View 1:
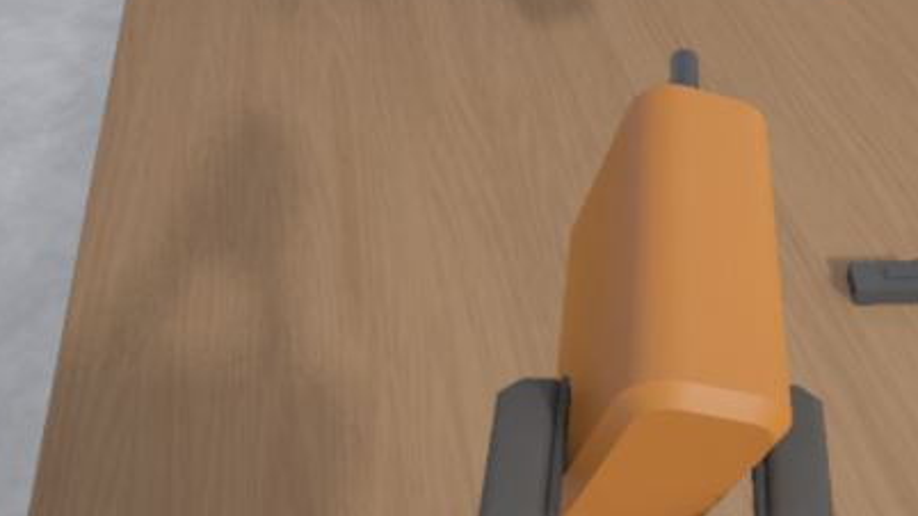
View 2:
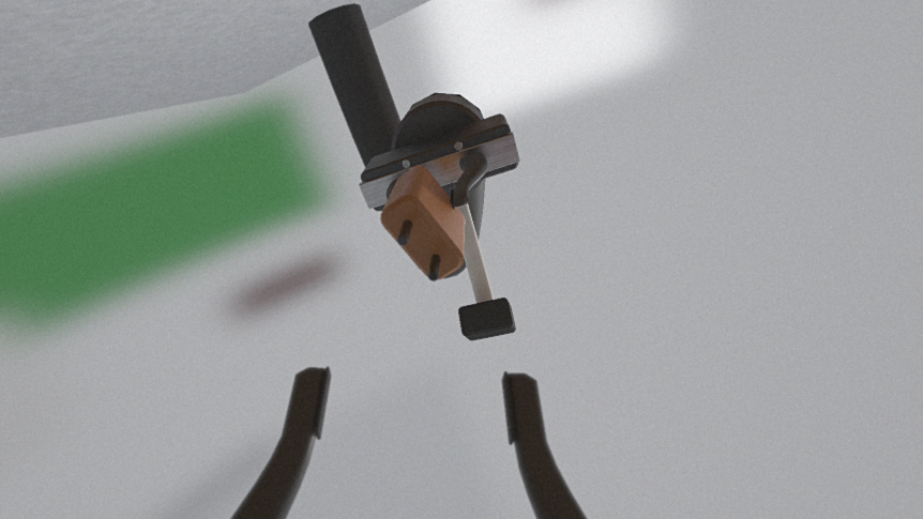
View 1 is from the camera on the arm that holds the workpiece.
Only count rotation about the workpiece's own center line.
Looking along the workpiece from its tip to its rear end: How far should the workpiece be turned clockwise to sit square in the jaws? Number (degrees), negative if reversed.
+19
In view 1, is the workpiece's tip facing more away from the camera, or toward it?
Away
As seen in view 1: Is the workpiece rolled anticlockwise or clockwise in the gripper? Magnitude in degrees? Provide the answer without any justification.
19 degrees clockwise
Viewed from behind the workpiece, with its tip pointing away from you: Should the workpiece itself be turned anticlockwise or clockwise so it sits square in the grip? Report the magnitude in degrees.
19 degrees anticlockwise
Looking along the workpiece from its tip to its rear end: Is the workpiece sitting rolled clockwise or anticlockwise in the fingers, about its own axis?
Anticlockwise
